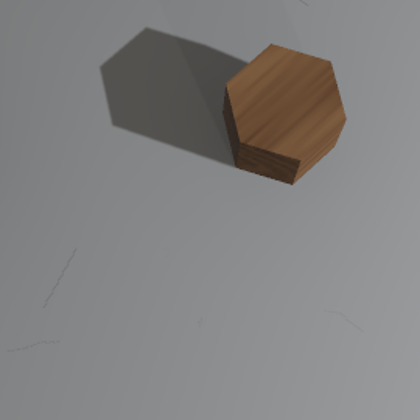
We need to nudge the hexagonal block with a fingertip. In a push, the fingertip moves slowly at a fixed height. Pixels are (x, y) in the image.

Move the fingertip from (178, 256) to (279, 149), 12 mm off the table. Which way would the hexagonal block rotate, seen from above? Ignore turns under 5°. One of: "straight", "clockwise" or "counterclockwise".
counterclockwise
